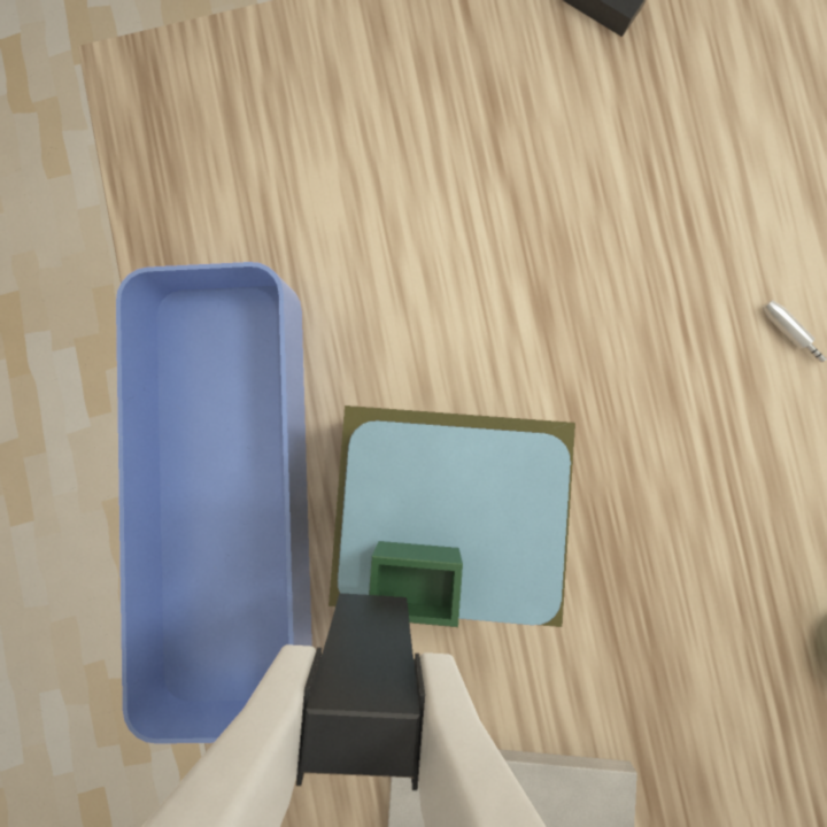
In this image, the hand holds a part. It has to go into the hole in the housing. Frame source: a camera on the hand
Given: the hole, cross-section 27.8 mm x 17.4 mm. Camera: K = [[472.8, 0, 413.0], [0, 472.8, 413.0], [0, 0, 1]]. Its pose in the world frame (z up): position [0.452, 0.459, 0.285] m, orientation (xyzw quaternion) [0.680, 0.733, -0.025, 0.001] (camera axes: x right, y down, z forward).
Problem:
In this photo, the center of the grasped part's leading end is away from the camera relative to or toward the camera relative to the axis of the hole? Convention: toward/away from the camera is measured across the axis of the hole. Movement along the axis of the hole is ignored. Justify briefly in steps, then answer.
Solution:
Tip at (371, 613), hole at (414, 591)
Gap along the axis ≈ 7.7 mm
Pushed straight in, it lands at (374, 604)
Its miss has a component of 21.7 px away from the camera
Scale that way ≈ 2.79 px/mm
Offset = 21.7 / 2.79 = 7.8 mm
So: Away
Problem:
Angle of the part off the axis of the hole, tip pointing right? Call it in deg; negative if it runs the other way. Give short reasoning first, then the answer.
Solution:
Tip at (371, 613)
50 mm back along its center line: (364, 695)
If it were straight, that would be at (346, 693)
The difference has a component of 18.7 px right
At about 4.15 px/mm, that's 18.7 / 4.15 = 4.5 mm
Its rear end leans asin(4.5 / 50) = 5° that way, so its tip points left
So: -5
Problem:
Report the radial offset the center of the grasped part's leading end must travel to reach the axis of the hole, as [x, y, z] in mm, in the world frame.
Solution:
[-5.9, 14.2, 0.0]
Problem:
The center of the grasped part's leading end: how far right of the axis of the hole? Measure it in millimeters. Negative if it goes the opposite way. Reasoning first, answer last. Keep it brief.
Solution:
Tip at (371, 613), hole at (414, 591)
Gap along the axis ≈ 7.7 mm
Pushed straight in, it lands at (374, 604)
Its miss has a component of 36.8 px left
Scale that way ≈ 2.76 px/mm
Offset = 36.8 / 2.76 = 13.3 mm
So: -13.3
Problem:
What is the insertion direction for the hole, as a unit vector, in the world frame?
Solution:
[0.00, 0.00, -1.00]
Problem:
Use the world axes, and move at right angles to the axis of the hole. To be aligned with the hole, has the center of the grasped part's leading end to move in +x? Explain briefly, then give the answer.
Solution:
Move right ≈ 13.3 mm, along [0.13, 0.99, 0.00]
Move away from the camera ≈ -7.8 mm, along [0.99, -0.13, 0.00]
x: 13.3 × 0.13 + -7.8 × 0.99 = -6.0 mm
So: No
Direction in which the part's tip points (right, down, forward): [-0.05, 0.03, 1.00]
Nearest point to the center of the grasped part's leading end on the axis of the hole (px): (414, 599)
